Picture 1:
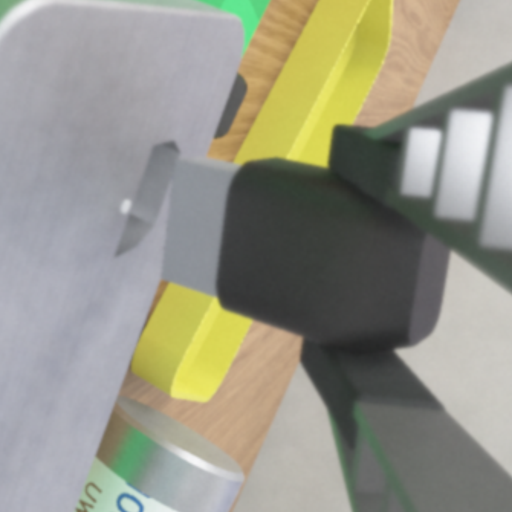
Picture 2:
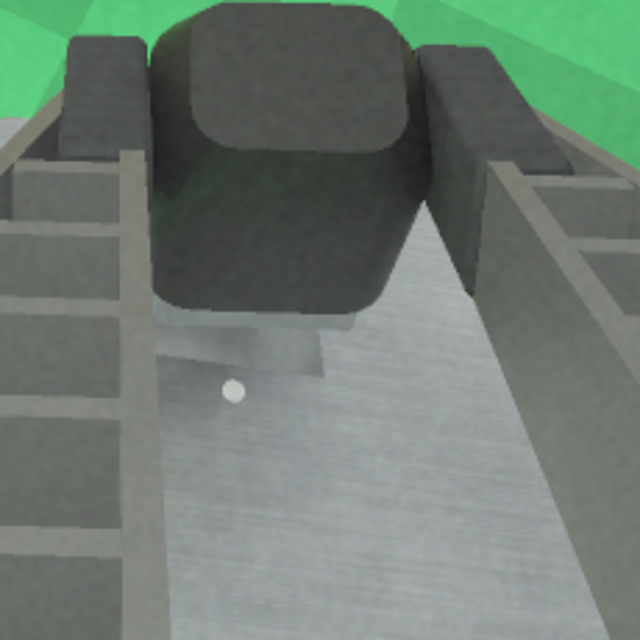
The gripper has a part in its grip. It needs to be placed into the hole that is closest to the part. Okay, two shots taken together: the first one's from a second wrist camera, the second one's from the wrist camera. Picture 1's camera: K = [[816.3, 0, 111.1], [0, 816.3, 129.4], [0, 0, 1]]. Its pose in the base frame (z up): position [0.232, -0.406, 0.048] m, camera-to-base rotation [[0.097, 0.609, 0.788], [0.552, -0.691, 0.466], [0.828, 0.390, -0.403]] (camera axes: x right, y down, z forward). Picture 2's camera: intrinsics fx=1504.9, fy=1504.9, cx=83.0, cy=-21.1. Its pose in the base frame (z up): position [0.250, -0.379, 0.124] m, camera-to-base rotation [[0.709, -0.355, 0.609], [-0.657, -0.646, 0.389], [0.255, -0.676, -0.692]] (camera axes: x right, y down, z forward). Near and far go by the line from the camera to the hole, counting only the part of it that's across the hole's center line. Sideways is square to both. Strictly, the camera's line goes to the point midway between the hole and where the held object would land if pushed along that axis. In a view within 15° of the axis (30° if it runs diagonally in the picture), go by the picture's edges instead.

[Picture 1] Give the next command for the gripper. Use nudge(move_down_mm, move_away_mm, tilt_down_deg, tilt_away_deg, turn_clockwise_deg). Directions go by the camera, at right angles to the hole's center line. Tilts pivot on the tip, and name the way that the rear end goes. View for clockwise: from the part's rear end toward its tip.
nudge(0.0, -0.2, 10, 15, 0)
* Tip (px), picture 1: [188, 214]
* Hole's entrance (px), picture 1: [151, 196]
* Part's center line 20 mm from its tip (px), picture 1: [313, 248]
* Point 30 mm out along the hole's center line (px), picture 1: [336, 288]
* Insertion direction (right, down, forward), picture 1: [-0.83, -0.39, 0.40]
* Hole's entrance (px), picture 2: [227, 307]
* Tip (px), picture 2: [250, 268]
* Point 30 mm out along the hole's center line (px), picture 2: [345, 114]
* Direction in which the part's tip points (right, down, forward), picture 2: [0.00, 0.55, 0.83]
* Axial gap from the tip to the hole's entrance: 0.007 m
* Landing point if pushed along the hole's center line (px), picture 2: [227, 306]
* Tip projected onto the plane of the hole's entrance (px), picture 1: [151, 196]
